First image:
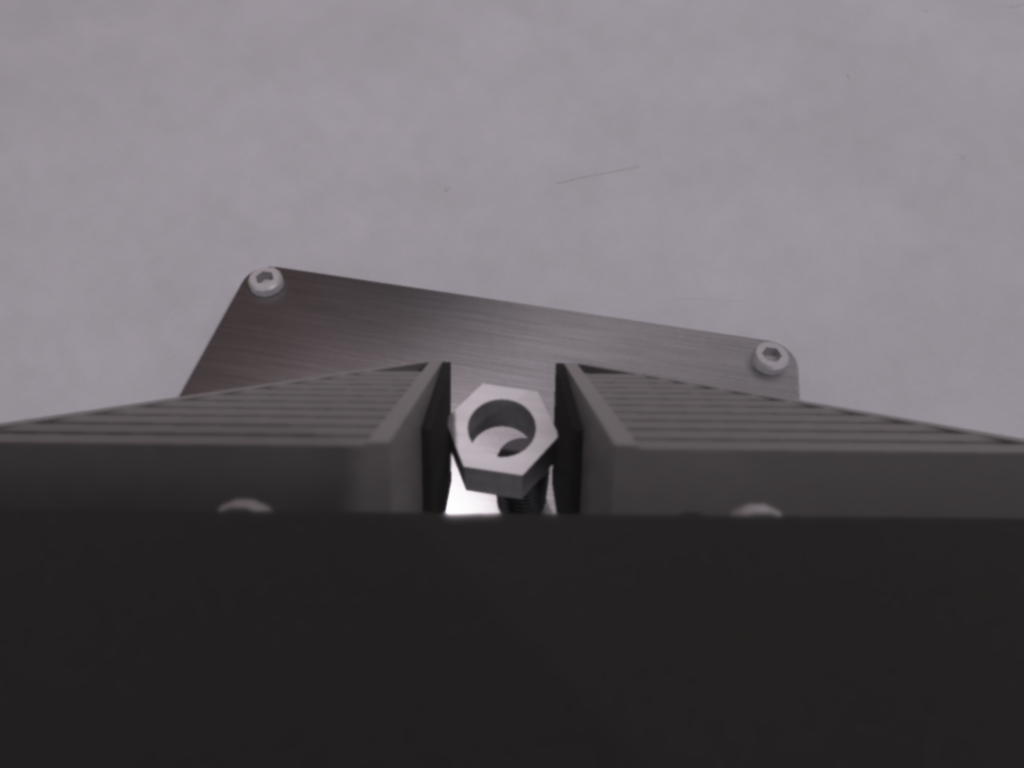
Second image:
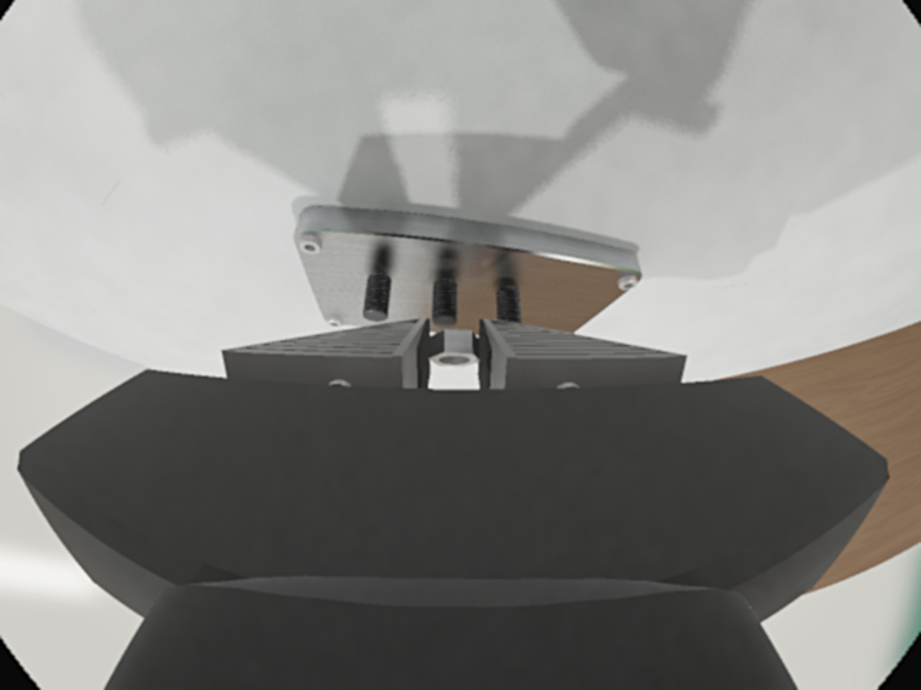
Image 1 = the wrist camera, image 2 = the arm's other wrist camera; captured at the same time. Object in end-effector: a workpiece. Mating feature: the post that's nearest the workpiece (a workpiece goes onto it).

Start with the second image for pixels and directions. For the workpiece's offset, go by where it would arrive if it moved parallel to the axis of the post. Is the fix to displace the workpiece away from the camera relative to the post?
Yes
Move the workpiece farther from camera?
Yes
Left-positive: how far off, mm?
-3.1 mm
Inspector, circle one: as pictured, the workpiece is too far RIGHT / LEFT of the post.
Right
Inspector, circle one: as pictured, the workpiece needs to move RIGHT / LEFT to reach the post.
Left
